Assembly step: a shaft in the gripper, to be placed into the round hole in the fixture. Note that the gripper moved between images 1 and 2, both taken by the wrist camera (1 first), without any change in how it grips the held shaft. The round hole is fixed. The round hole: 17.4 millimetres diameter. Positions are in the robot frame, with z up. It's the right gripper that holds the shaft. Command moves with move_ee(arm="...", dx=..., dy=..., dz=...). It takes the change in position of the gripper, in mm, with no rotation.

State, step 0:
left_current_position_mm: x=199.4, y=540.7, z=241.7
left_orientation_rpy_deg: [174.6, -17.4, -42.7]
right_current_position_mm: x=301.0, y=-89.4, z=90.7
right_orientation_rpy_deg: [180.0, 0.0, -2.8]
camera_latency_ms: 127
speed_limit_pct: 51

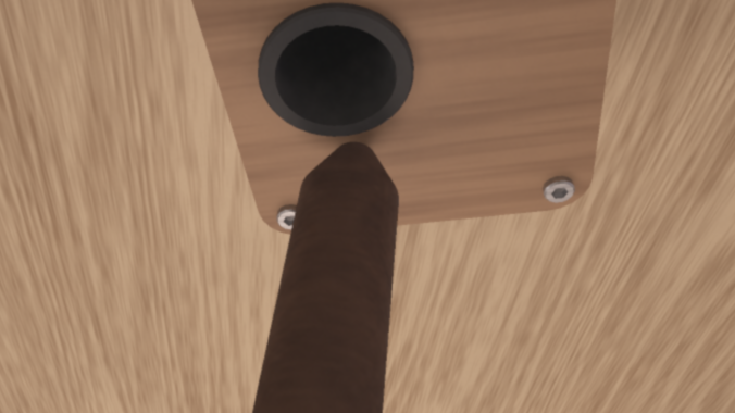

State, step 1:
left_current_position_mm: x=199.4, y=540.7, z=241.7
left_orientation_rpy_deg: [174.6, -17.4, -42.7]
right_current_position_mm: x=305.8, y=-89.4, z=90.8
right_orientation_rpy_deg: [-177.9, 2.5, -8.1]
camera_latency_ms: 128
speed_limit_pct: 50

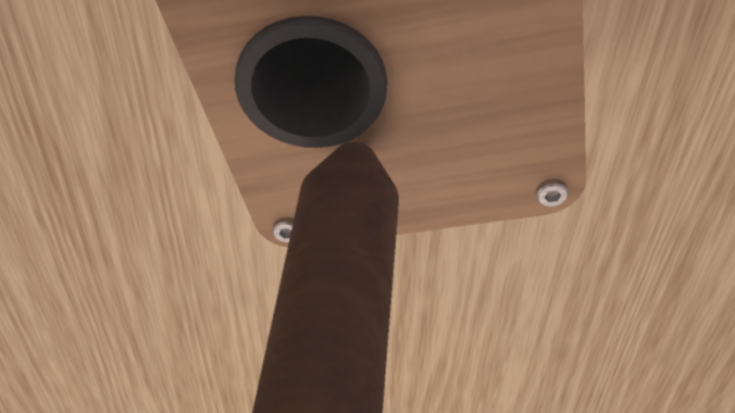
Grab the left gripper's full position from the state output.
x=199.4, y=540.7, z=241.7

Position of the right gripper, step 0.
x=301.0, y=-89.4, z=90.7
